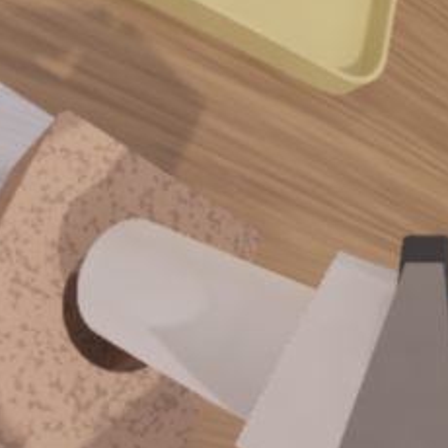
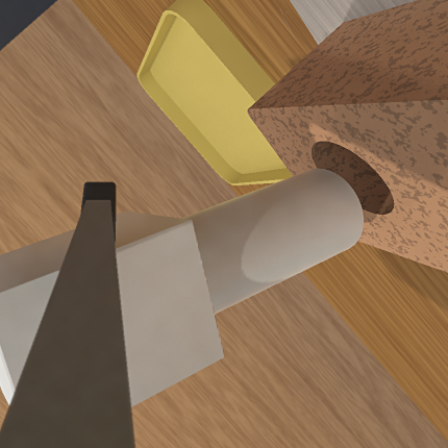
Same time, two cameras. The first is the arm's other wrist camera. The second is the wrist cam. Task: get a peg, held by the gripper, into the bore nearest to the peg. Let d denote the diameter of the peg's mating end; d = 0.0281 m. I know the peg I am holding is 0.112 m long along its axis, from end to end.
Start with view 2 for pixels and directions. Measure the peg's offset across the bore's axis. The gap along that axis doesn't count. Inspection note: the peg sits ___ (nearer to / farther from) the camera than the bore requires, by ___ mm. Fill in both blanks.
Farther from, 7 mm

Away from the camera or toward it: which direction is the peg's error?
Away from the camera.

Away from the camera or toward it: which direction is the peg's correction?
Toward the camera.

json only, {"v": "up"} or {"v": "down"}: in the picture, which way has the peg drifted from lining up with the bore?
{"v": "down"}

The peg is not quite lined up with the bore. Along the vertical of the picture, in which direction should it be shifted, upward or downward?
Upward

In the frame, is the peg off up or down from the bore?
down

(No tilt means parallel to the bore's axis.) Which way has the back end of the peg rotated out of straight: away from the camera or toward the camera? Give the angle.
Toward the camera, 27°

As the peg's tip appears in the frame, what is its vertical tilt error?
Tip tilted down

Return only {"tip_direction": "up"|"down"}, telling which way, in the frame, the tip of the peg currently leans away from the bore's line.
{"tip_direction": "down"}

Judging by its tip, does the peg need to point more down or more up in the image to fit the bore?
up
